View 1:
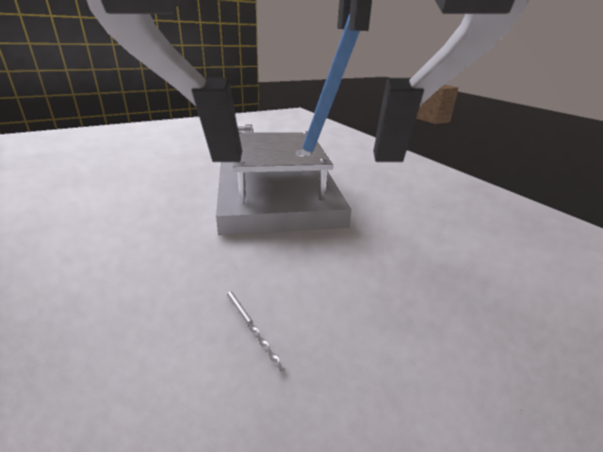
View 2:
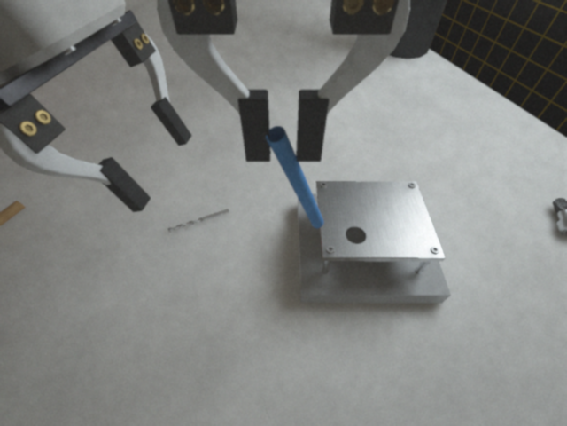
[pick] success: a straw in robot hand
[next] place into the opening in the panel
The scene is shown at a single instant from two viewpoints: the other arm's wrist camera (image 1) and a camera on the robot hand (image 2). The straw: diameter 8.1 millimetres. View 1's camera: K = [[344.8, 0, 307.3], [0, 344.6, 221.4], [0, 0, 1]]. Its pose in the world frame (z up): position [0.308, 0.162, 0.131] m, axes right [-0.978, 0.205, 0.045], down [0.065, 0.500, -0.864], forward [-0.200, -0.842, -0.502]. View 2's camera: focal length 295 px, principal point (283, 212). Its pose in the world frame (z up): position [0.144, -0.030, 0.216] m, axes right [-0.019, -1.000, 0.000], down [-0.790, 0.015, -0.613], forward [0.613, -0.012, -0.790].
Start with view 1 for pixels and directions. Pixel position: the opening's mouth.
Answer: (302, 152)
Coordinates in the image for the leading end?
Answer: (308, 148)
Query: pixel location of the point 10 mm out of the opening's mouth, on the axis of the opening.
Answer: (303, 139)
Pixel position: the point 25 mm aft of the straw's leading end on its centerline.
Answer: (320, 115)
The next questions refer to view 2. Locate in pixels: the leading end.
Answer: (317, 222)
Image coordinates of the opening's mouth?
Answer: (355, 235)
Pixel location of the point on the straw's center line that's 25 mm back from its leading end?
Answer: (310, 206)
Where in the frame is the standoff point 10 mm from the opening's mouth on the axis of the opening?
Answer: (358, 226)
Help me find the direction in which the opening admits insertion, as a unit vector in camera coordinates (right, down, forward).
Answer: [0.00, 0.61, 0.79]
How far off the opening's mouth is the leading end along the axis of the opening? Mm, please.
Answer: 12.5 mm
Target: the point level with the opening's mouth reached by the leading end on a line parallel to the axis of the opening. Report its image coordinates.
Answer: (316, 233)
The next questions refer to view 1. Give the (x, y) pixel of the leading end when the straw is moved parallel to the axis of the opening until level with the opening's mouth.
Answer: (307, 166)
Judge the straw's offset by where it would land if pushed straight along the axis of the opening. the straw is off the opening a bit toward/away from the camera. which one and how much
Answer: toward, 27.1 mm
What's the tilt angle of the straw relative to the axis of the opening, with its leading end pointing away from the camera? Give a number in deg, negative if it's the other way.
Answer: 14
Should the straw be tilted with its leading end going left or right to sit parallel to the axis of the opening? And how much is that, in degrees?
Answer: 15 degrees right
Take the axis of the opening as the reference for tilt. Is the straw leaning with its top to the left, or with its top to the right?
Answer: Top to the right
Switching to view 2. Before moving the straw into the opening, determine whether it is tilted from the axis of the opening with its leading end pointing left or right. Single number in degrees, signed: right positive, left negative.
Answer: 12
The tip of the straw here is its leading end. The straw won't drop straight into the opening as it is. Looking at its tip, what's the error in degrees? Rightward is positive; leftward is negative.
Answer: +12°
